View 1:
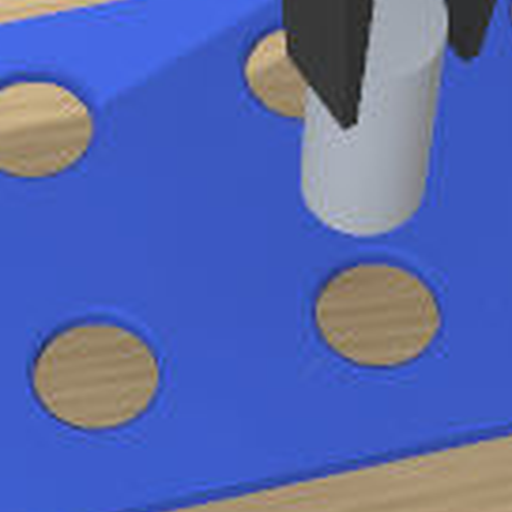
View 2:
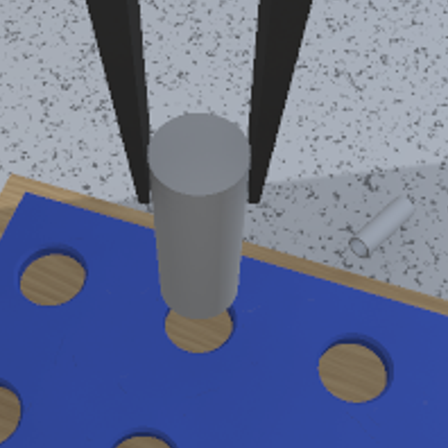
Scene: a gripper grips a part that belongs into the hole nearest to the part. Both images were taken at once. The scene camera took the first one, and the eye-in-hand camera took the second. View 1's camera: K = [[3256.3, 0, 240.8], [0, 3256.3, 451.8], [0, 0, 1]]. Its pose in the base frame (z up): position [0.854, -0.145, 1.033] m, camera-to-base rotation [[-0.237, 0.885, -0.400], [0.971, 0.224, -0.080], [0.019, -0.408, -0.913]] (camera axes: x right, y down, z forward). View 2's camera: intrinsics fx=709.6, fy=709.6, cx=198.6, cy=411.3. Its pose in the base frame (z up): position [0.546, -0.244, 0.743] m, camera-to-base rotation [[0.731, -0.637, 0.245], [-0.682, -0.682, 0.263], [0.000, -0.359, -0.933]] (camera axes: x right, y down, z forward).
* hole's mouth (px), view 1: (378, 306)
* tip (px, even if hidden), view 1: (362, 183)
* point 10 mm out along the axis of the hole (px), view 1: (382, 278)
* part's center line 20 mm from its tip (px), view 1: (369, 119)
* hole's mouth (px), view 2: (198, 319)
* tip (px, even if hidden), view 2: (199, 287)
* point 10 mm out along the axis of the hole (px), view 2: (198, 302)
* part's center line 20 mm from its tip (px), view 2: (199, 240)
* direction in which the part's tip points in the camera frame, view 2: [0.00, 0.36, 0.93]
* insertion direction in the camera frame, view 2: [0.00, 0.36, 0.93]
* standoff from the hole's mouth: 30.5 mm
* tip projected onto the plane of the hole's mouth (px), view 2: (199, 342)
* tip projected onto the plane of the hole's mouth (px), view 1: (352, 273)
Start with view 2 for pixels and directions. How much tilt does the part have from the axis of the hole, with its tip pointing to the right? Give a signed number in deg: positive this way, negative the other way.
0
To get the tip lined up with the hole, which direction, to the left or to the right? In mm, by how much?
0.2 mm left
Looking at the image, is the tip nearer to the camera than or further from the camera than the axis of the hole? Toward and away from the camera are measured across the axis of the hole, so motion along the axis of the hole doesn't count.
nearer
